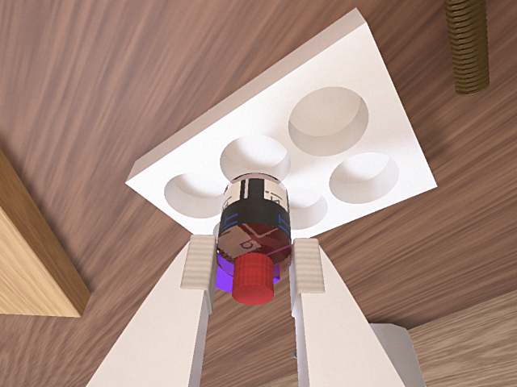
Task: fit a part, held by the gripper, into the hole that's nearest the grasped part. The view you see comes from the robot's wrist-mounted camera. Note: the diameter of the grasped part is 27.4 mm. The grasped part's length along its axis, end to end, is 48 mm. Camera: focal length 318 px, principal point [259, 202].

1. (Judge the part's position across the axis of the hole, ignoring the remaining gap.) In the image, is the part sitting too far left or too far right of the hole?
Right
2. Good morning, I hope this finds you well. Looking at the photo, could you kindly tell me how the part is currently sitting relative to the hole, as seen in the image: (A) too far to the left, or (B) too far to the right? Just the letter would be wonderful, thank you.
B
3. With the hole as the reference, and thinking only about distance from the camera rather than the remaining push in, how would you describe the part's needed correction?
Closer to the camera
